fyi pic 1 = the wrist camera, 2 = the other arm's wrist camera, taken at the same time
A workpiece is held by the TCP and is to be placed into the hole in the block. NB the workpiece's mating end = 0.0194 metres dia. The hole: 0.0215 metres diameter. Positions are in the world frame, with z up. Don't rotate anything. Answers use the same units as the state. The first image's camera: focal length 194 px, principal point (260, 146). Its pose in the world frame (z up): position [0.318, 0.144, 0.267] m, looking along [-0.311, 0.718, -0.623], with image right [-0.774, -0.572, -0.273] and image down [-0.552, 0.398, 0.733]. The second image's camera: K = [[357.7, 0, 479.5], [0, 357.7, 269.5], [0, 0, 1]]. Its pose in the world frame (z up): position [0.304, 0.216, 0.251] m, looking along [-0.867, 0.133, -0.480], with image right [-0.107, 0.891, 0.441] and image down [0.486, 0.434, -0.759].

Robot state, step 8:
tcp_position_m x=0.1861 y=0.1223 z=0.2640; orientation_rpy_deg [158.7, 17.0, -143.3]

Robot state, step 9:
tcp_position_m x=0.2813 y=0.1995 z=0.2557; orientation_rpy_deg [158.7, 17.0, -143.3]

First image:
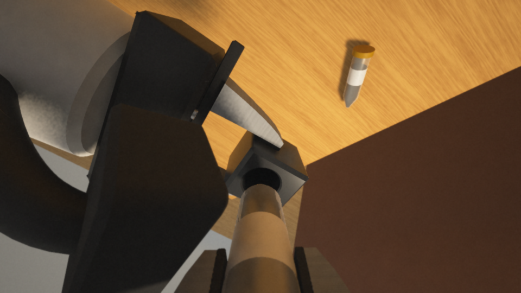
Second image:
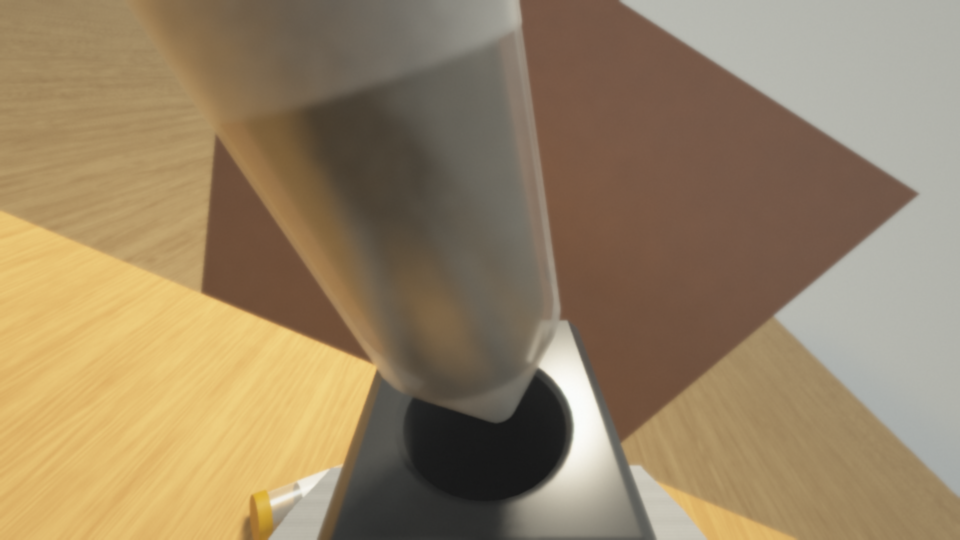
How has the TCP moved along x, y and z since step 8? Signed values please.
x=0.0952 y=0.0772 z=-0.0083
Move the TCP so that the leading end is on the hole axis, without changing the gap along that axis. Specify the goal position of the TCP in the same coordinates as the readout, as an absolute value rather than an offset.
x=0.2820 y=0.1980 z=0.2549
